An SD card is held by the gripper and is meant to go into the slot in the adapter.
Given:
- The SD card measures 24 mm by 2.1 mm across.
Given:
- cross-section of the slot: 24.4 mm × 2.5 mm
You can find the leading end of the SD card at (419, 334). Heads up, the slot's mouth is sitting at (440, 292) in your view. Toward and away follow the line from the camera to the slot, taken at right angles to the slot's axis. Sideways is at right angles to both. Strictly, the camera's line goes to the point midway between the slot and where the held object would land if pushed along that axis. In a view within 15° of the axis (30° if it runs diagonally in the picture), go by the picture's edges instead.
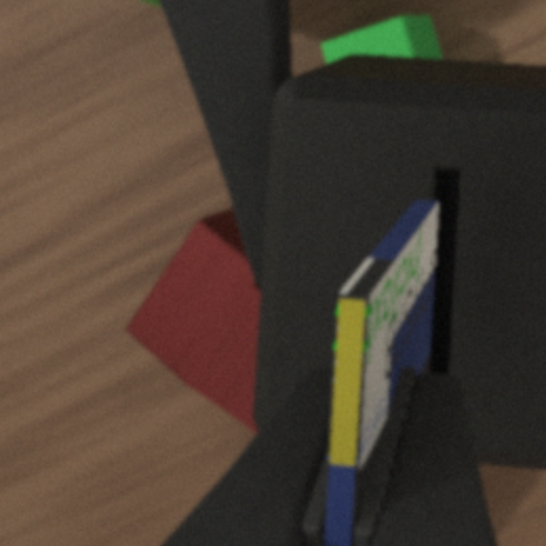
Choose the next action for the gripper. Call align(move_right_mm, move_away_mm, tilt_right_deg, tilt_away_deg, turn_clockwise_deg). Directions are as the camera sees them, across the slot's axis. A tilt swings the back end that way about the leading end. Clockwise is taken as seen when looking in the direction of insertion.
align(-0.1, -0.2, 0, 0, 0)
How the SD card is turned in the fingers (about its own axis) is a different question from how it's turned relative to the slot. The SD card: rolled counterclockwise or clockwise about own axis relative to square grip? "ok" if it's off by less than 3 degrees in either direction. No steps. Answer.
ok
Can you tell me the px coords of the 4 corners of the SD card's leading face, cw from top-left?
(416, 199), (438, 201), (423, 471), (400, 469)
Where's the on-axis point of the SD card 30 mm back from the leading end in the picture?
(347, 470)
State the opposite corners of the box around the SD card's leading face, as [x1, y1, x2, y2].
[400, 199, 438, 471]
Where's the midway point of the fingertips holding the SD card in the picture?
(387, 401)
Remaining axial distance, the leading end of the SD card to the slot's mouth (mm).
13 mm
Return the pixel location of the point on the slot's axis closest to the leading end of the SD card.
(419, 332)
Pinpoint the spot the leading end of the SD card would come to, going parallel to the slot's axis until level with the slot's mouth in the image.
(440, 294)
